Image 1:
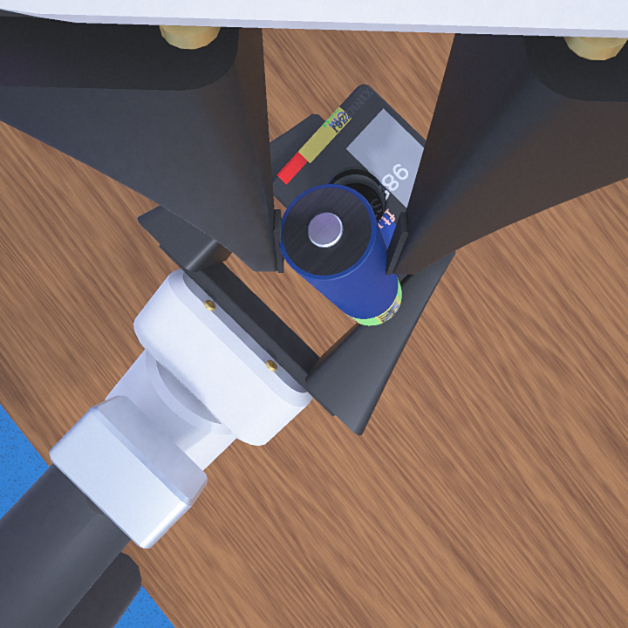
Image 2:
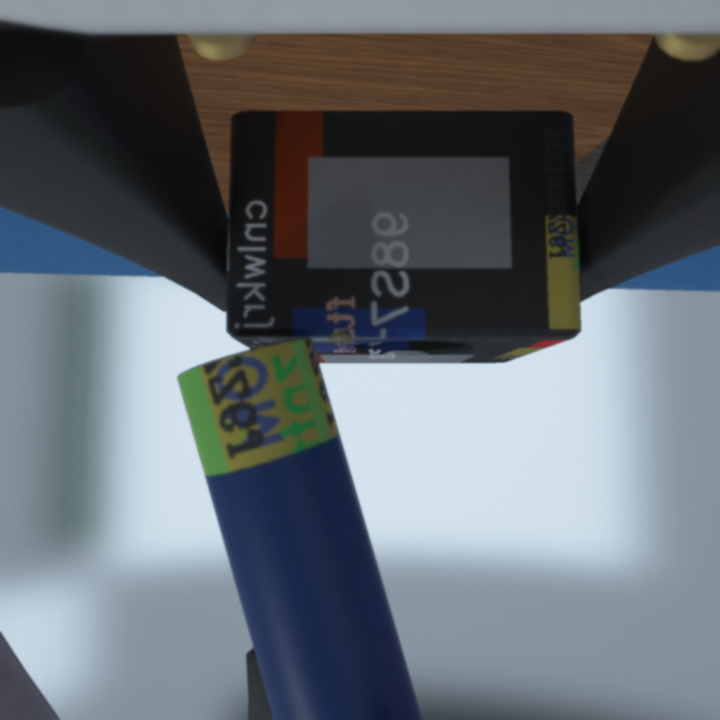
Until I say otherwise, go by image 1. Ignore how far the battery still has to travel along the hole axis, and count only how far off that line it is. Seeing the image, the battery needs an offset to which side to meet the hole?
The left
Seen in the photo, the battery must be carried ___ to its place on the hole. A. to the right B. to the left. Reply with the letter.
B
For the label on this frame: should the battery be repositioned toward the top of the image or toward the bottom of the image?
Top
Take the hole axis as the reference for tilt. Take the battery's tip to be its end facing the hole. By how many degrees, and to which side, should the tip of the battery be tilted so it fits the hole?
9° to the left
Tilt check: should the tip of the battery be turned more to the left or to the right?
left
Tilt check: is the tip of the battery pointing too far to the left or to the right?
right
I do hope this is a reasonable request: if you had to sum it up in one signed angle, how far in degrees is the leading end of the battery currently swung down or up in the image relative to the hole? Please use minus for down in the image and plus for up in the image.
-14°
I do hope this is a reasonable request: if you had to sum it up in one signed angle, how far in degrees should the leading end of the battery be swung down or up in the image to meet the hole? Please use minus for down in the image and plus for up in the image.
+14°
